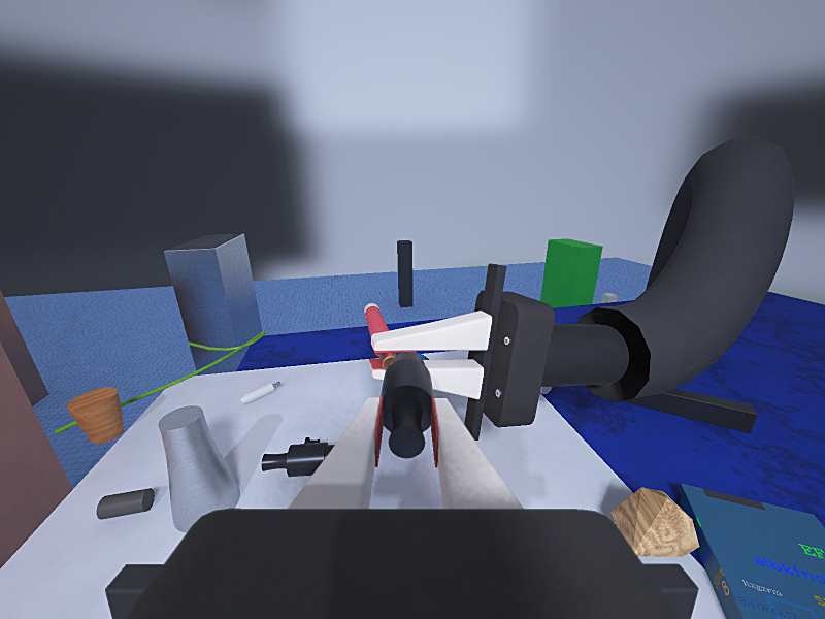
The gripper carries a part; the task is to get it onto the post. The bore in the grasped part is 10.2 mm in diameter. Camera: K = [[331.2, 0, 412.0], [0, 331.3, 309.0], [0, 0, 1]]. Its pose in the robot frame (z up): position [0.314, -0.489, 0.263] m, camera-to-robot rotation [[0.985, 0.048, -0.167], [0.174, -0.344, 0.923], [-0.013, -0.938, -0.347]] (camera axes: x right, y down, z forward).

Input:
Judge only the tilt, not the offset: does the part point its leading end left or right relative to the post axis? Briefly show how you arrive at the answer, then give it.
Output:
Leading end at (407, 368)
50 mm back along its center line: (407, 416)
If it were straight, that would be at (429, 416)
The difference has a component of 21.2 px left
At about 2.4 px/mm, that's 21.2 / 2.4 = 8.8 mm
Its back end leans asin(8.8 / 50) = 10° that way, so its leading end points right
So: Right

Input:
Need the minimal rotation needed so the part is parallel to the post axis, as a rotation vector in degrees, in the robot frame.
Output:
[0, 1, 11]

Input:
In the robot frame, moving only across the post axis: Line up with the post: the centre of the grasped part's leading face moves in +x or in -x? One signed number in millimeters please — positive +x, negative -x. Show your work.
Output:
Move right ≈ -7.9 mm, along [0.87, 0.38, 0.31]
Move away from the camera ≈ -4.6 mm, along [0.32, 0.02, -0.95]
x: -7.9 × 0.87 + -4.6 × 0.32 = -8.3 mm
So: -8.3

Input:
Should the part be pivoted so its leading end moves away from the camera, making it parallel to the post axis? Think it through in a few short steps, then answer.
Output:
Leading end at (407, 368)
50 mm back along its center line: (407, 416)
If it were straight, that would be at (429, 416)
The difference has a component of 7.3 px toward the camera
At about 2.07 px/mm, that's 7.3 / 2.07 = 3.5 mm
Its back end leans asin(3.5 / 50) = 4° that way, so its leading end points away from the camera
So: No

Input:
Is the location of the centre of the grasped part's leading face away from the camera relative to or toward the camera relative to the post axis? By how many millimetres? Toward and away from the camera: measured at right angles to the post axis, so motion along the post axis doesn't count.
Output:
Away, 4.6 mm

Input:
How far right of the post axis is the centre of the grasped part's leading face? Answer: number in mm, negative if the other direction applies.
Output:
7.9

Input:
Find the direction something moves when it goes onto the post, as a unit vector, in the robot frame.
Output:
[-0.37, 0.92, -0.11]

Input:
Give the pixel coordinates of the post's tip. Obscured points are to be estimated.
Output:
(390, 364)

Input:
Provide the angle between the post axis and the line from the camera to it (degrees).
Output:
24 degrees

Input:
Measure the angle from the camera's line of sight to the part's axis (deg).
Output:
24 degrees

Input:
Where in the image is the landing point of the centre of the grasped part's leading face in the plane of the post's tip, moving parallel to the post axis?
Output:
(406, 365)

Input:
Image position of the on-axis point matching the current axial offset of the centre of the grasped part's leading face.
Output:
(391, 366)

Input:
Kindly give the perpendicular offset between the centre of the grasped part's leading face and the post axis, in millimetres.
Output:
9.2 mm
